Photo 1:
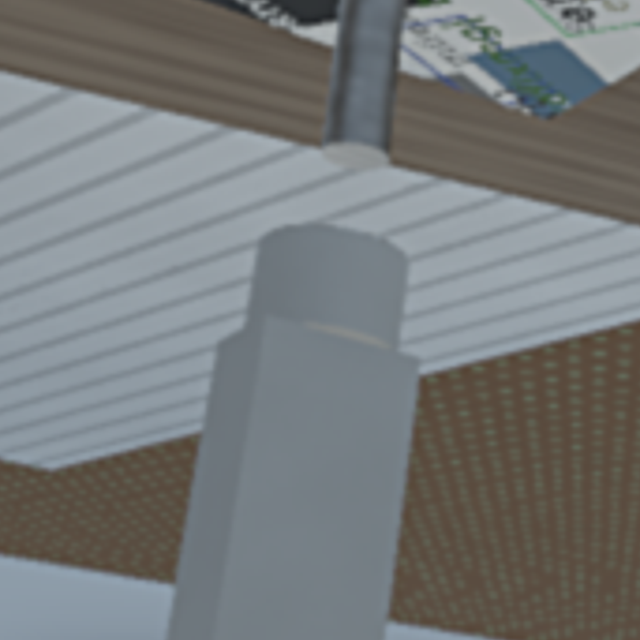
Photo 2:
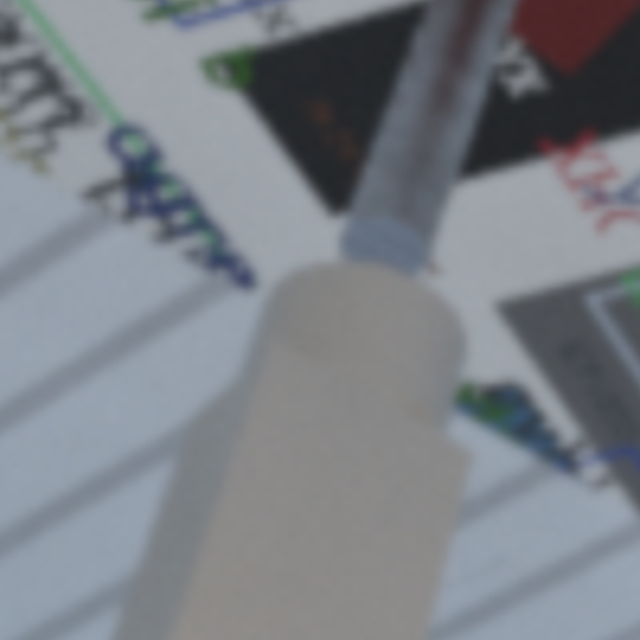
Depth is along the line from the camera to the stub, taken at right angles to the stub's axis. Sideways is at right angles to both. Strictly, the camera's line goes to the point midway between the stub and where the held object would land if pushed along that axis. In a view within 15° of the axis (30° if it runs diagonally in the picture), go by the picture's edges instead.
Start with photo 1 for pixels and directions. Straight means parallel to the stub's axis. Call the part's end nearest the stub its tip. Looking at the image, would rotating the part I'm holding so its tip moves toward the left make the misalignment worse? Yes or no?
No
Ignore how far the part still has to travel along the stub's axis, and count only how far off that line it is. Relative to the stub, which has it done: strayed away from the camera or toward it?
away
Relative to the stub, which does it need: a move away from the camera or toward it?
toward
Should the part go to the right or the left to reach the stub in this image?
The right
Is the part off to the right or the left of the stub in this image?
The left
